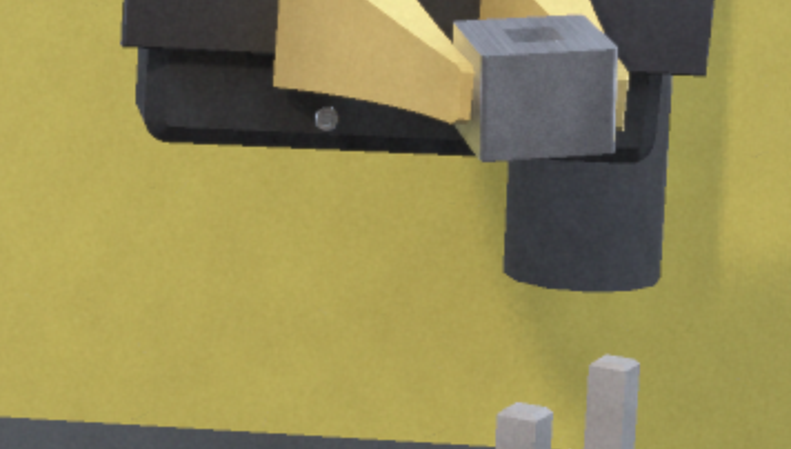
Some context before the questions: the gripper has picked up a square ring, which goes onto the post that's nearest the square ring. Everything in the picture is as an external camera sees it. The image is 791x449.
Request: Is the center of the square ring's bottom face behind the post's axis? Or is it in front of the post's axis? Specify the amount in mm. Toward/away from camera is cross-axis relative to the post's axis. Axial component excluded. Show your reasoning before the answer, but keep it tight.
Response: Leading end at [531, 138], post at [525, 408]
Gap along the axis ≈ 46.1 mm
Pushed straight on, it lands at [516, 412]
Its miss has a component of 4.7 px toward the viewer
Scale that way ≈ 1.61 px/mm
Offset = 4.7 / 1.61 = 2.9 mm
So: In front, 2.9 mm
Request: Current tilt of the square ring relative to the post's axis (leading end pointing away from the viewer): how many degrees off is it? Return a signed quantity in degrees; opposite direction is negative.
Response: 9
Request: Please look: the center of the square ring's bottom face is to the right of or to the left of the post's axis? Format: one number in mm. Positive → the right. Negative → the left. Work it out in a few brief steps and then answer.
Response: Leading end at [531, 138], post at [525, 408]
Gap along the axis ≈ 46.1 mm
Pushed straight on, it lands at [516, 412]
Its miss has a component of 8.6 px to the left
Scale that way ≈ 6.04 px/mm
Offset = 8.6 / 6.04 = 1.4 mm
So: -1.4
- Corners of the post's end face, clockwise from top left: [504, 408], [517, 402], [546, 407], [533, 414]
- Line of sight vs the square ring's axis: 72 degrees
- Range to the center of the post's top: 37.9 cm
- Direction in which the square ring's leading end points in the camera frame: [0.03, 0.94, 0.34]
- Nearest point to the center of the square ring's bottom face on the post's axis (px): [540, 136]
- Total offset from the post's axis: 3.2 mm
